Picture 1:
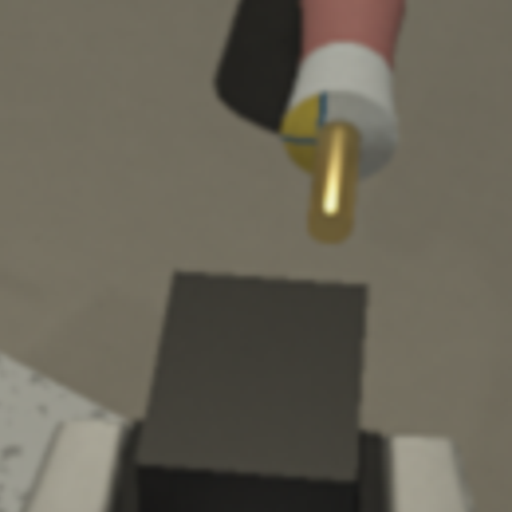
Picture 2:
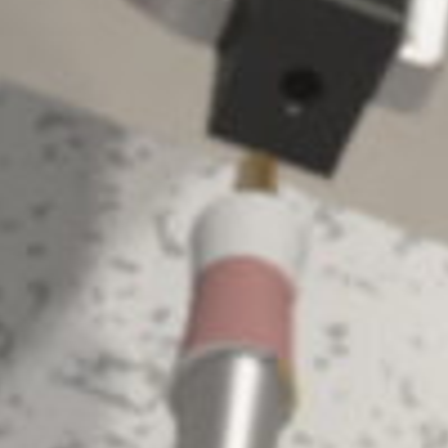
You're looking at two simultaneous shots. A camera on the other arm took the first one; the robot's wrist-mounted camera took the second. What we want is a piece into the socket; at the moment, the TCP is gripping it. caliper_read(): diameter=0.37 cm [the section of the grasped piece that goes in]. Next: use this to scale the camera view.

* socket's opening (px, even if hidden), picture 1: (268, 372)
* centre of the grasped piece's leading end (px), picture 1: (329, 228)
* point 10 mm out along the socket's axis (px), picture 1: (279, 277)
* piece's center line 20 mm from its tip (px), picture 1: (345, 78)
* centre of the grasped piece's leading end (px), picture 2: (257, 170)
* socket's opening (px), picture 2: (300, 90)
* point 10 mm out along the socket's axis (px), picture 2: (297, 145)
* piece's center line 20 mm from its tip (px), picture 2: (241, 303)
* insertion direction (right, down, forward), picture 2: [0.10, -0.70, 0.70]
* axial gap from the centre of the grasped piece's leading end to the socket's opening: 16 mm
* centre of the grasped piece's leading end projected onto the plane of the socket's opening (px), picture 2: (266, 78)
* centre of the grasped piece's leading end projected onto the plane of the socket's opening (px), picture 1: (315, 377)
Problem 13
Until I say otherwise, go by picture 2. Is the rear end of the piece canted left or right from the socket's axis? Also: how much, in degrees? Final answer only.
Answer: 1 degree left
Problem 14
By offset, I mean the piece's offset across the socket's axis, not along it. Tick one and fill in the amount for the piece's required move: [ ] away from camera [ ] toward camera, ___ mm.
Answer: Away from camera, 1 mm
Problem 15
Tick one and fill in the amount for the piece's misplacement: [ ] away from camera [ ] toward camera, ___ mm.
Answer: Toward camera, 1 mm
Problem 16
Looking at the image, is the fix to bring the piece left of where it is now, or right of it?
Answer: The fix is to bring it right.
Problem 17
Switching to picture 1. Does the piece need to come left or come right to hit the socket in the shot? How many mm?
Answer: Left, 3 mm
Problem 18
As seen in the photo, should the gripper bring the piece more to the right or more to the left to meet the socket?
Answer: It should bring it more to the left.
